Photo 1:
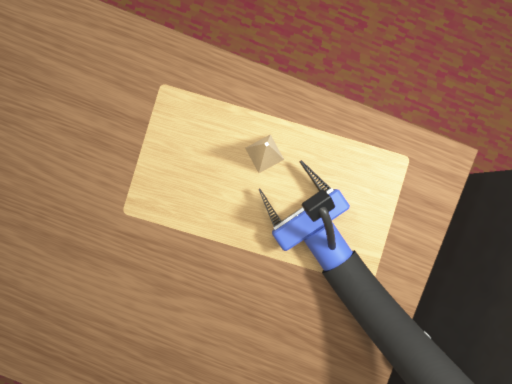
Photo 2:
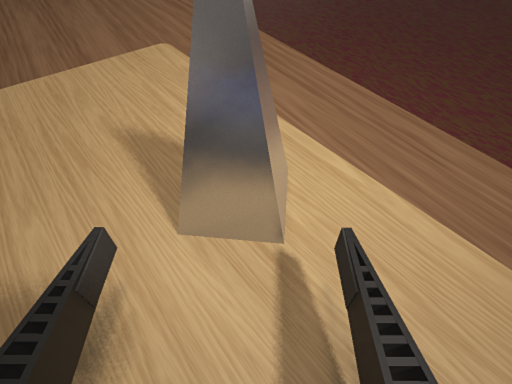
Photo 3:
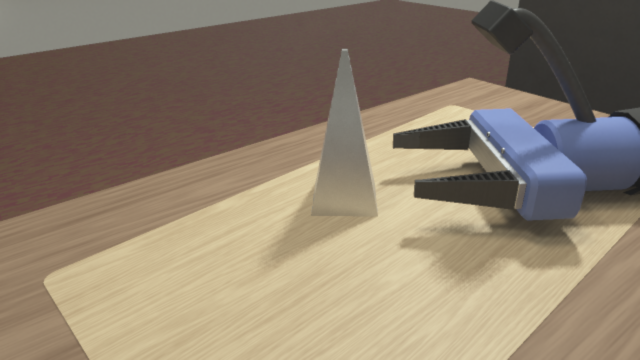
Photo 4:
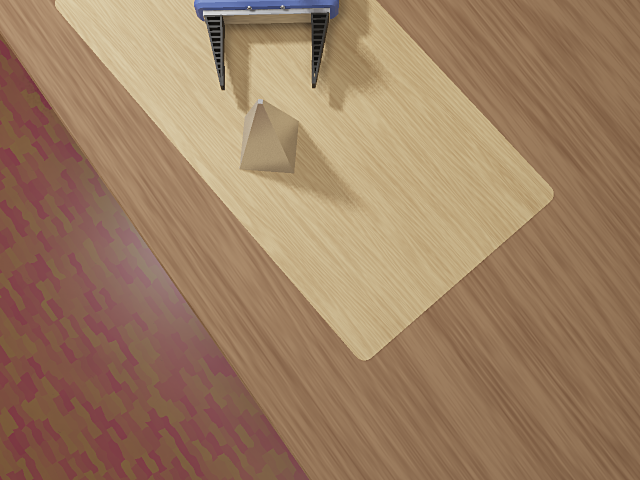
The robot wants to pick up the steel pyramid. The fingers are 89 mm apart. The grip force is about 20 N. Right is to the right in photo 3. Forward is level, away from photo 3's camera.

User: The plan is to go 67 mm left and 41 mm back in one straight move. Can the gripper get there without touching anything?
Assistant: No.
